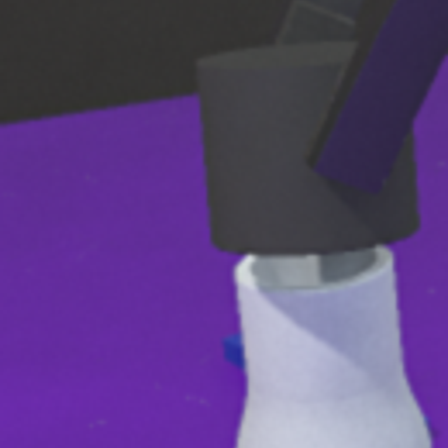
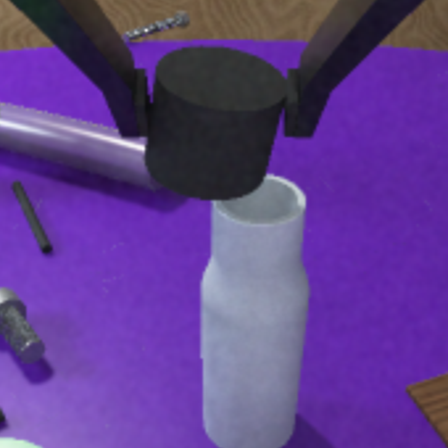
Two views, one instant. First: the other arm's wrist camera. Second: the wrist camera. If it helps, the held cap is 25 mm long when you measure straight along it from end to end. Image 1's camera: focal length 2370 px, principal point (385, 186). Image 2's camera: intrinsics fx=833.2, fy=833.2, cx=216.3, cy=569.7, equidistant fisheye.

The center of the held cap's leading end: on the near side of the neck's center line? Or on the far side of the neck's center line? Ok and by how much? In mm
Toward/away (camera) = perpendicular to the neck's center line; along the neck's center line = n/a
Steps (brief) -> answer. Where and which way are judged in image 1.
Image 1: lower end at (315, 235), neck at (313, 262)
Image 2: lower end at (205, 164), neck at (259, 197)
Let g be the gap along the axis, d the offset away from image 1's camera, and s the offset to the right in image 1
s ≈ 0.7 mm
In image 1 it looks 3.6 mm out along the axis: 0.94 g + 0.35 d = 3.6
In image 2 it looks -13.3 mm across the axis (right is positive): 0.99 d - 0.13 s = -13.3
Solving: g = 8.8 mm, d = -13.3 mm
Answer: 13.3 mm to the near side
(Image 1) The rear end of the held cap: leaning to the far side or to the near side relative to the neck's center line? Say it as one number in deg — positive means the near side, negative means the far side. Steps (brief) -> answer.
Lower end at (315, 235)
20 mm back along its center line: (305, 93)
If it were straight, that would be at (301, 98)
The difference has a component of 6.7 px to the far side
At about 2.07 px/mm, that's 6.7 / 2.07 = 3.2 mm
Its rear end leans asin(3.2 / 20) = 9° that way, so its lower end points to the near side
Answer: -9
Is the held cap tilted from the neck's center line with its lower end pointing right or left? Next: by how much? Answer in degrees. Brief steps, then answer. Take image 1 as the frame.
Lower end at (315, 235)
20 mm back along its center line: (305, 93)
If it were straight, that would be at (301, 98)
The difference has a component of 4.0 px right
At about 7.28 px/mm, that's 4.0 / 7.28 = 0.5 mm
Its rear end leans asin(0.5 / 20) = 1° that way, so its lower end points left
Answer: 1° left
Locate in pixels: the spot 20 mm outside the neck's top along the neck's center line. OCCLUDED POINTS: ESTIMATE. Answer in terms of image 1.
(300, 132)
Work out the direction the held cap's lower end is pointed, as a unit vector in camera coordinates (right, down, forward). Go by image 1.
[0.07, 0.98, 0.16]
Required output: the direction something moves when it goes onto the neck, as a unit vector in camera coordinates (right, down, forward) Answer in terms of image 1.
[0.09, 0.94, 0.32]
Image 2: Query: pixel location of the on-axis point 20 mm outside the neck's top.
(262, 129)
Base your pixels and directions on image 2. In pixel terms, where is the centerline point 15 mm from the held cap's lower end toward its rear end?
(214, 113)
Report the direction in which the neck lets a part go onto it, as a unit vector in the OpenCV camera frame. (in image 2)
[0.00, 0.49, 0.87]
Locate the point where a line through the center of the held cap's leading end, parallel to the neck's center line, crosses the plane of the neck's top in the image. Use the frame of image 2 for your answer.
(205, 193)
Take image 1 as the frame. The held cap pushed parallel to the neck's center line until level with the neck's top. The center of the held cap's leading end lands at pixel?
(321, 294)
